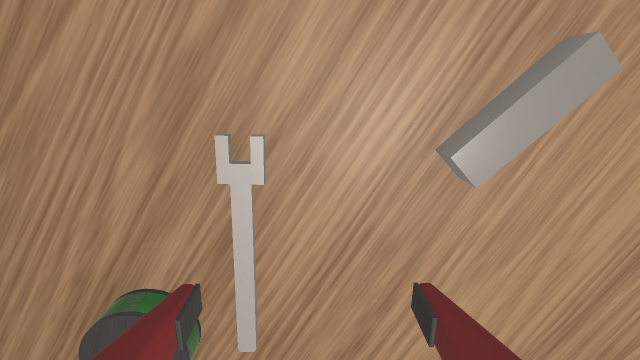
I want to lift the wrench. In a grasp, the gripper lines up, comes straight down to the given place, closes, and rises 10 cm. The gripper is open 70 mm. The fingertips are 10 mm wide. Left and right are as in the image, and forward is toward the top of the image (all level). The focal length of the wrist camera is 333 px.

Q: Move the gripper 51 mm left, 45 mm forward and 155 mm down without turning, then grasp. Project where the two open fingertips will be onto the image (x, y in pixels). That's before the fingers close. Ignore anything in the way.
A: [191, 116] and [286, 117]

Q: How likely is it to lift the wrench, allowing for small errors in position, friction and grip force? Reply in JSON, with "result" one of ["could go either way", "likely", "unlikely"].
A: {"result": "unlikely"}

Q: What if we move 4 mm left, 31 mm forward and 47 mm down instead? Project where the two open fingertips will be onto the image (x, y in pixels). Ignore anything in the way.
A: [219, 170] and [377, 171]

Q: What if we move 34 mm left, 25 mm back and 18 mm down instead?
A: [134, 325] and [310, 323]

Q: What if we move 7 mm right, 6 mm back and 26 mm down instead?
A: [239, 268] and [409, 268]

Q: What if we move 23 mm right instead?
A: [271, 294] and [479, 293]
